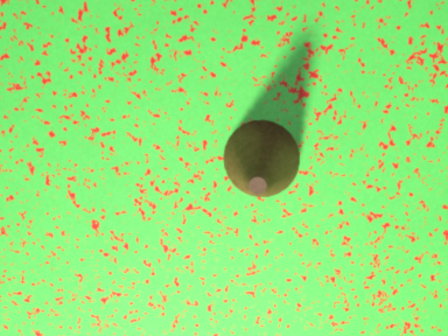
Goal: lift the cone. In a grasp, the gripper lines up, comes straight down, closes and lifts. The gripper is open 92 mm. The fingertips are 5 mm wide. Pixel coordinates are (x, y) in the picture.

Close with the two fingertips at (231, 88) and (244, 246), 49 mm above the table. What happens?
A finger catches its edge, and pushes it aside.
